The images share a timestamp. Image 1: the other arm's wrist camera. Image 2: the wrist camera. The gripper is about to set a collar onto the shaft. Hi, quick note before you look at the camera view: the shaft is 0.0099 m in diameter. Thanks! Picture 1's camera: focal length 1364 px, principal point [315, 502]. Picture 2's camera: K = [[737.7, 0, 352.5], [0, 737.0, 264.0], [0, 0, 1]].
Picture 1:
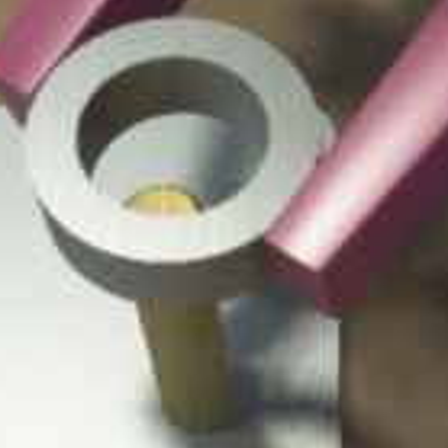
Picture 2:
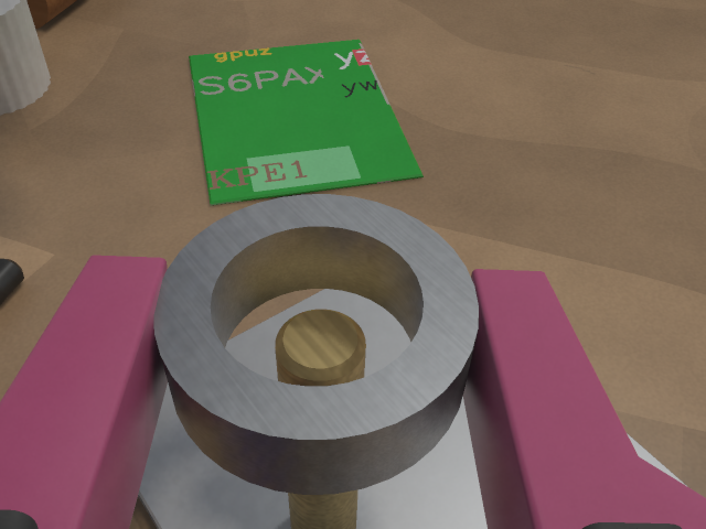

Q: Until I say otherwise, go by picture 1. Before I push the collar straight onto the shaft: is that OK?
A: Yes. It's lined up and straight, so push it straight on.
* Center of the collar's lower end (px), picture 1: [181, 188]
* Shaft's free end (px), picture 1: [160, 218]
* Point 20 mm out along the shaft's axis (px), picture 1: [136, 101]
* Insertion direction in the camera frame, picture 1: [0.01, 0.37, 0.93]
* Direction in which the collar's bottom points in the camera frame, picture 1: [0.00, 0.37, 0.93]
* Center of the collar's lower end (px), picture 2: [319, 359]
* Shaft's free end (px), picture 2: [320, 338]
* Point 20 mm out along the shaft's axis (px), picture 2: [318, 197]
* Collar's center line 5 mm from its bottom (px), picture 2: [318, 329]
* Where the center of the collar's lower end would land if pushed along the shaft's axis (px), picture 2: [319, 367]
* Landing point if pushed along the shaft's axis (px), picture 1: [182, 195]

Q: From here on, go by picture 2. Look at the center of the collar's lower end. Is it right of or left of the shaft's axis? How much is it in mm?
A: 0.2 mm left
